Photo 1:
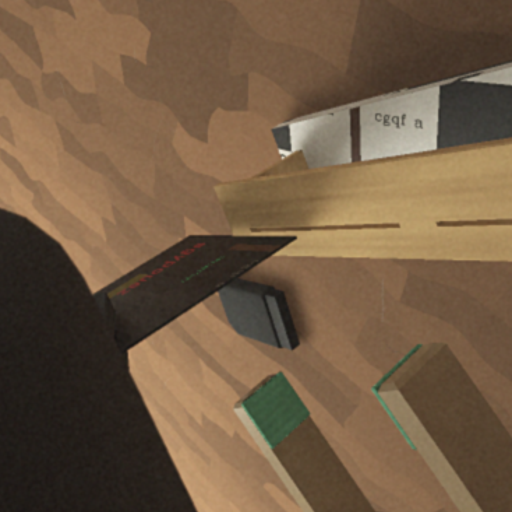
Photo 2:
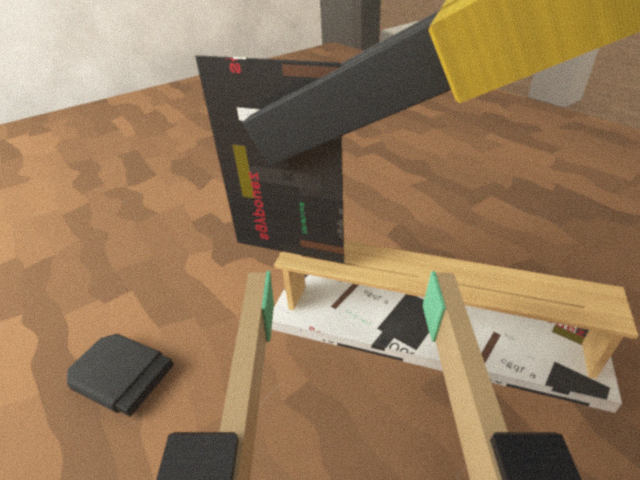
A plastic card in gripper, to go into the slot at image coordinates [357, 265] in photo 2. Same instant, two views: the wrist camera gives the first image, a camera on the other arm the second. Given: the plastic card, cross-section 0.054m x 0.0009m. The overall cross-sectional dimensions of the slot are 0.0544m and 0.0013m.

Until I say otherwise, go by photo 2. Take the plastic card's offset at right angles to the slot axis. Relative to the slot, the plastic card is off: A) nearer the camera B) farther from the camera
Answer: B
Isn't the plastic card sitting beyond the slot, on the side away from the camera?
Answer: Yes
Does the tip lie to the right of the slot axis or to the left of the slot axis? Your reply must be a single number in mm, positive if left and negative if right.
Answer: 31
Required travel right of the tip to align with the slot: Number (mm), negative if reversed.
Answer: 31
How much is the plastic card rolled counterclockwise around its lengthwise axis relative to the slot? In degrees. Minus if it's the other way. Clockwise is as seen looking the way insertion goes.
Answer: -1
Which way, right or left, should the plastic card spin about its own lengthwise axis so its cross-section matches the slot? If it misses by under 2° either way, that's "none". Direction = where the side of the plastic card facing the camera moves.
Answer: none
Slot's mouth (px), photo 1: (313,228)
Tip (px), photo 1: (237,236)
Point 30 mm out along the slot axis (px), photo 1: (233,281)
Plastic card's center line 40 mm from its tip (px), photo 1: (140,297)
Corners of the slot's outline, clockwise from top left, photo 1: (251,228), (395,222), (397,228), (253,232)
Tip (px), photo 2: (288,252)
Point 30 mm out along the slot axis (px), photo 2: (357,211)
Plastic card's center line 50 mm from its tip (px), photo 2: (276,155)
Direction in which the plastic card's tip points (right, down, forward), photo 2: [0.05, 0.78, 0.62]
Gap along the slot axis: 2 mm
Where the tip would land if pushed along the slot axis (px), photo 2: (289,255)
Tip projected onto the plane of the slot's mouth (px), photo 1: (240,234)
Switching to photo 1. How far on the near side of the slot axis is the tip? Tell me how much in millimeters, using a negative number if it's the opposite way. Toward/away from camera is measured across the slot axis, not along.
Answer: -31
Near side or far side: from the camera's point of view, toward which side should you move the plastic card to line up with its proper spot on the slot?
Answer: Near side
